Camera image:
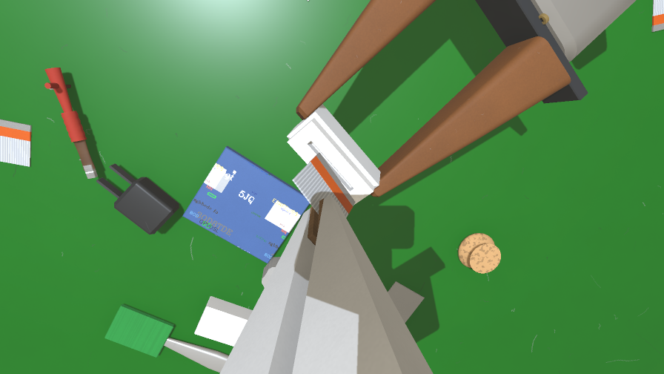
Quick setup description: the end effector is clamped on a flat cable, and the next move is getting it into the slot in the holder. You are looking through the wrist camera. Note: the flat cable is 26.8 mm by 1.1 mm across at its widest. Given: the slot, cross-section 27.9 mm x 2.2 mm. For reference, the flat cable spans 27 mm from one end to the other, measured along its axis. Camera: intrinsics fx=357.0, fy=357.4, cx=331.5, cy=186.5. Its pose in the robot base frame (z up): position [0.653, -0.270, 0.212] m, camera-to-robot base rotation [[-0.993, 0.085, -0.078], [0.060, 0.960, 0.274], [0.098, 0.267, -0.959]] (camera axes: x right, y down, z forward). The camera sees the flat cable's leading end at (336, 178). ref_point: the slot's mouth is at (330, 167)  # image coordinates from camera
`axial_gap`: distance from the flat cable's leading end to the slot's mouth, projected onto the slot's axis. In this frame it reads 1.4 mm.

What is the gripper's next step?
Swing the flat cable's tail end 9° to the right and 5° toward the viewer, pivoting on its leading end. Twist it 4° anticlockwise, as seen from its tail end. Shift the flat cable 4 mm to the left and 3 mm toward the viewer. Then slide it straight in.
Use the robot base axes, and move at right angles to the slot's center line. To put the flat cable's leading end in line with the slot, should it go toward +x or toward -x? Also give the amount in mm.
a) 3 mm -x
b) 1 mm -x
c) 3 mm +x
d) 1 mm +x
c
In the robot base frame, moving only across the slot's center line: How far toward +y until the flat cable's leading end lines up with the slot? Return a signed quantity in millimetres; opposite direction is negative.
-4
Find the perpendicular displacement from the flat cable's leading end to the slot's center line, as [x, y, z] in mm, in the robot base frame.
[2.6, -4.5, 0.1]
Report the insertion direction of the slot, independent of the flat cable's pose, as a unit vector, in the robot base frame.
[-0.27, -0.17, -0.95]
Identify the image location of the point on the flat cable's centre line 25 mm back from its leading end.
(316, 206)
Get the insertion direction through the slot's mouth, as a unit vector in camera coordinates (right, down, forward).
[0.16, -0.44, 0.88]
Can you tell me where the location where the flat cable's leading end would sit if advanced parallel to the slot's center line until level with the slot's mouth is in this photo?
(337, 176)
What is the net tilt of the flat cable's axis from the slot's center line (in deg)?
10°
